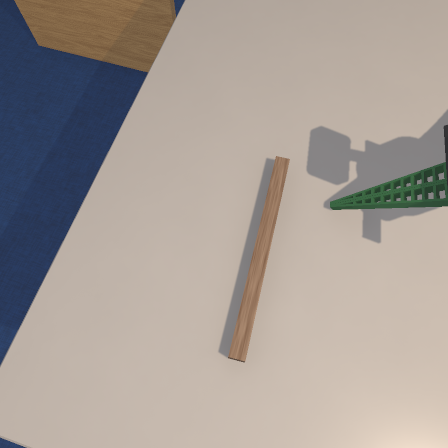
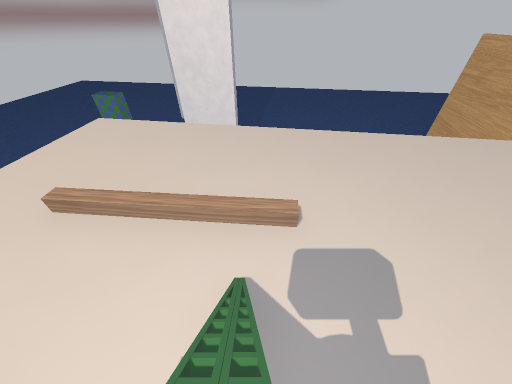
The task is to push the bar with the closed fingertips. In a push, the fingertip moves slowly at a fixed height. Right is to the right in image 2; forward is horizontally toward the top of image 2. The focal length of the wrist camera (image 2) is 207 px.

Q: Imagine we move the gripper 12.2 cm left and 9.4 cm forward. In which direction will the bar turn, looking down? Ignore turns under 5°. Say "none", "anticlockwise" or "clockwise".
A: clockwise
